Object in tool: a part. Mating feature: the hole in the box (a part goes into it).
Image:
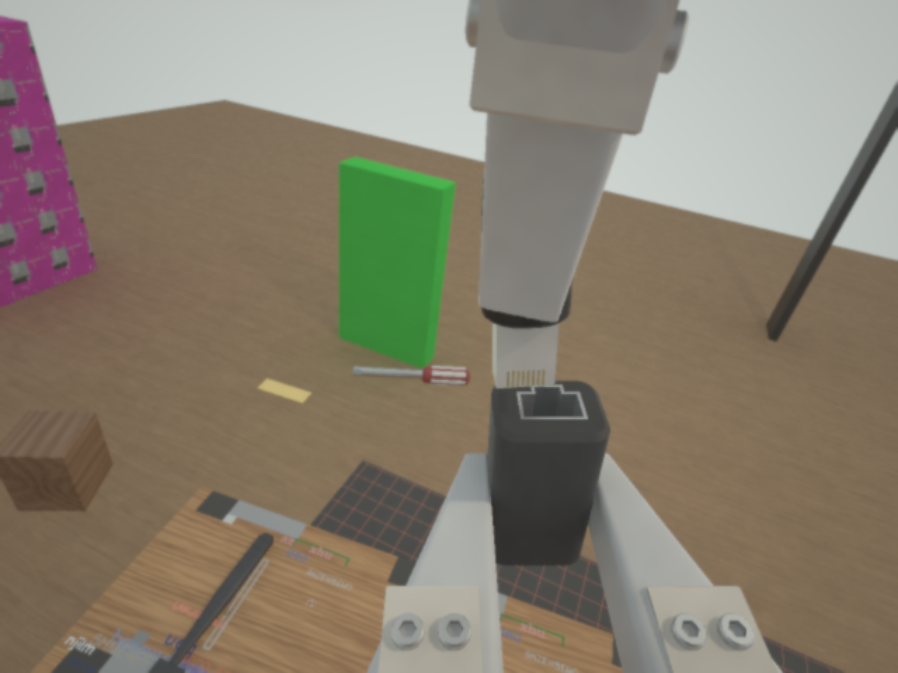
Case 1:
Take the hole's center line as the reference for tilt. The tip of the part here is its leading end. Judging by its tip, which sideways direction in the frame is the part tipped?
Right

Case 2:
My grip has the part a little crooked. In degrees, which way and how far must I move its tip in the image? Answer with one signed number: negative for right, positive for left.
3°

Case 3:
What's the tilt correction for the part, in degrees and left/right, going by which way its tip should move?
3° left

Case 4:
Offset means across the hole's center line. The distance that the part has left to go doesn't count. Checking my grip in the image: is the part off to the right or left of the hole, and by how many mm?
Left, 6.5 mm

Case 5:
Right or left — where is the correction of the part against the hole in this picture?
Right

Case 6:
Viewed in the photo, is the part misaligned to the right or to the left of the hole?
Left

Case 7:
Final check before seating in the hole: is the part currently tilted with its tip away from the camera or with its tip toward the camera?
It is tilted with its tip 6° toward the camera.
